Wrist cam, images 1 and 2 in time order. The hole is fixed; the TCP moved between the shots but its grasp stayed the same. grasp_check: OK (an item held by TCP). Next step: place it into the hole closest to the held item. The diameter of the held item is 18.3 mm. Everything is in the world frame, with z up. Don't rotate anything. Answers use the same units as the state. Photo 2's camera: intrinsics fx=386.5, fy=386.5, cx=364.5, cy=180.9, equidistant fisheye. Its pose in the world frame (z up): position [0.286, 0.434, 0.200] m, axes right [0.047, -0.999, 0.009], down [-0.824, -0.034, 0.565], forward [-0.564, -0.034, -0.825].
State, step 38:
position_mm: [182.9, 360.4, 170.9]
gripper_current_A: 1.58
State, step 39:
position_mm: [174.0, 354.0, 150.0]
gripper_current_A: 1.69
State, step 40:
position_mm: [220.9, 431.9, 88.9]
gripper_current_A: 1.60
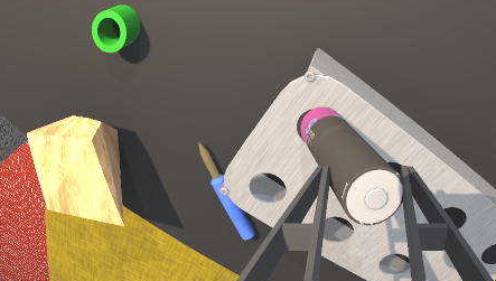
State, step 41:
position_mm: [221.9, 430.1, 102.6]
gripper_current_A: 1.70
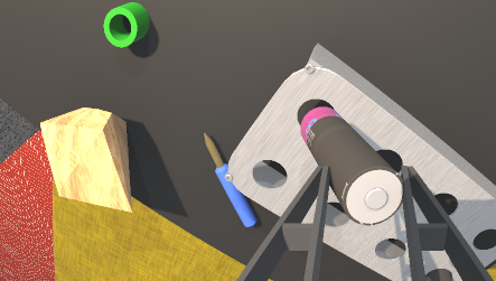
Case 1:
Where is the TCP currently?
[221.9, 430.1, 102.6]
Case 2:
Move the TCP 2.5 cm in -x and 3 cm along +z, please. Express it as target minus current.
[-25.0, 0.0, 30.0]
